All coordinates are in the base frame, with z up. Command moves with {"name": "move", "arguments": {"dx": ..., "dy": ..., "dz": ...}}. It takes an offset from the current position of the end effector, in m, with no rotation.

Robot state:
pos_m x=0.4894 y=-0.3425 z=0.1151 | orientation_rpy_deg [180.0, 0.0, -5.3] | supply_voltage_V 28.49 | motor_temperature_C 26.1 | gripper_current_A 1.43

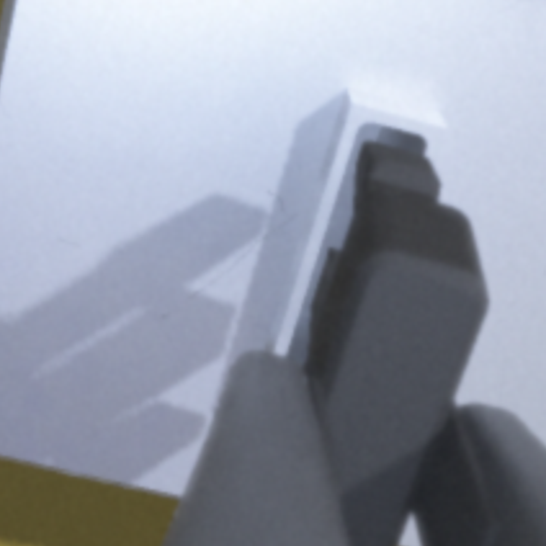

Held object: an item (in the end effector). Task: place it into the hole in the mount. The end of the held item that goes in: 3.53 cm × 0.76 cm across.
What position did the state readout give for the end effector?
x=0.4894 y=-0.3425 z=0.1151
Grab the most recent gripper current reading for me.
1.43 A
